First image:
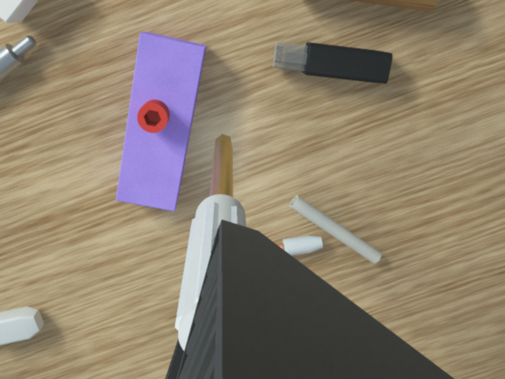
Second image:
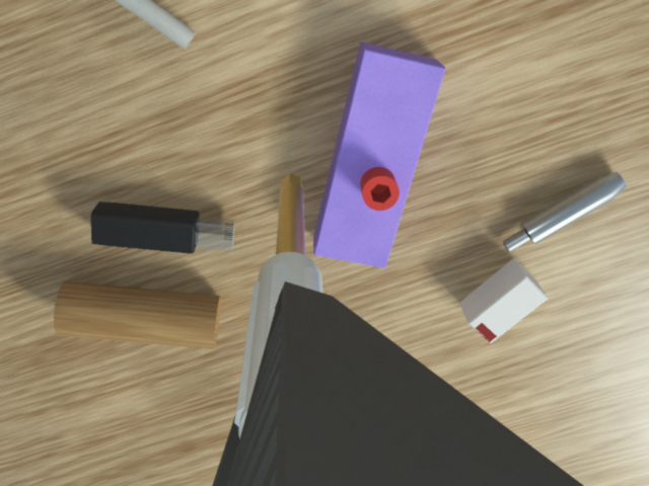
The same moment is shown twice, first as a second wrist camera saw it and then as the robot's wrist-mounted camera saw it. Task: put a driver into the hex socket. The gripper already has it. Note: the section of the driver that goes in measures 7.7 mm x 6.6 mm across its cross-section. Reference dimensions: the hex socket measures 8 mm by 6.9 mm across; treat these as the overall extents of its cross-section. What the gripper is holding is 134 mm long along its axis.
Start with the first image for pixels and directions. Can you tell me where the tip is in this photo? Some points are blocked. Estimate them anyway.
[223, 141]
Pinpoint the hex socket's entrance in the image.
[152, 118]
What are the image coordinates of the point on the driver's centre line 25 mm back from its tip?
[222, 160]
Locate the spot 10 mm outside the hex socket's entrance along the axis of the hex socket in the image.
[149, 122]
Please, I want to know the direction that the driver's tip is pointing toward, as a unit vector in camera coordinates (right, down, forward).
[-0.04, -0.38, 0.92]
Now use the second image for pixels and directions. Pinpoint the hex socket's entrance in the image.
[380, 193]
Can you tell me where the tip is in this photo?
[291, 183]
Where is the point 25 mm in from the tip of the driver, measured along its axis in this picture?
[291, 208]
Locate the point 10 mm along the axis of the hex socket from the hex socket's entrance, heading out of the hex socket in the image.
[383, 204]
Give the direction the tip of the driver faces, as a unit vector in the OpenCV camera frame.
[-0.04, -0.38, 0.92]
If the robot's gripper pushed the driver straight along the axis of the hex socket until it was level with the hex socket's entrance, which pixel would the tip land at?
[292, 172]
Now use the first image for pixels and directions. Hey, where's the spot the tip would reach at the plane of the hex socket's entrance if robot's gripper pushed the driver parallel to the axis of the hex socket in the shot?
[223, 135]
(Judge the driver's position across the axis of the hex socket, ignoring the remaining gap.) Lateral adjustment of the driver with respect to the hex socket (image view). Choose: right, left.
Left
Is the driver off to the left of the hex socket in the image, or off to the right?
It's off to the right.
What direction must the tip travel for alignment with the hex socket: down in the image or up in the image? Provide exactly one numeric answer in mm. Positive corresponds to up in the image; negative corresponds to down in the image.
8.4
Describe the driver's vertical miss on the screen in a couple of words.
Too far down
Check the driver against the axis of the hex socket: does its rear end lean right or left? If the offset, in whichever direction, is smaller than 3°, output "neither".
neither
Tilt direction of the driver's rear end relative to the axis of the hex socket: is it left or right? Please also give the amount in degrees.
1° left
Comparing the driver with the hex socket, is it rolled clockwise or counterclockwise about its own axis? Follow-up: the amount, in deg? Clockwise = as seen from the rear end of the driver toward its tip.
7° clockwise
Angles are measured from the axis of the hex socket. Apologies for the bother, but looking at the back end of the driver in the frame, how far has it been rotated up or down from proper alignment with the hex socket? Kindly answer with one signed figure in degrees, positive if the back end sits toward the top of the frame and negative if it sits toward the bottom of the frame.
-3°
